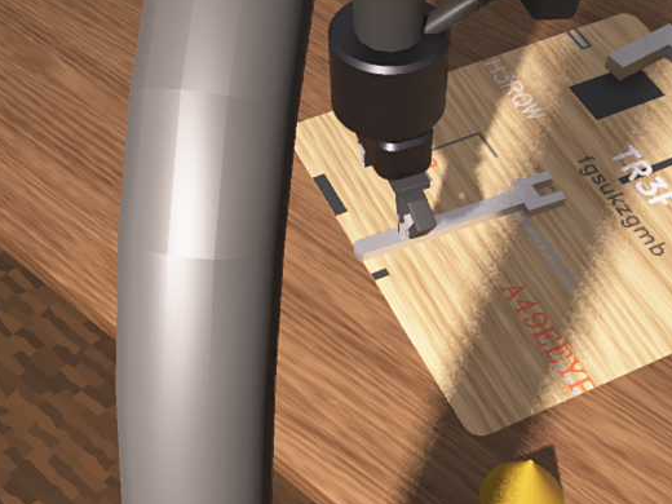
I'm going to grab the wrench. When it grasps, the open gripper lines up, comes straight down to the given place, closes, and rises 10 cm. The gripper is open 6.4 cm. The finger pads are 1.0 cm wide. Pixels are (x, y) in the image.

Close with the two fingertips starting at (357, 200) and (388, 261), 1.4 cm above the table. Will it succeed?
No.
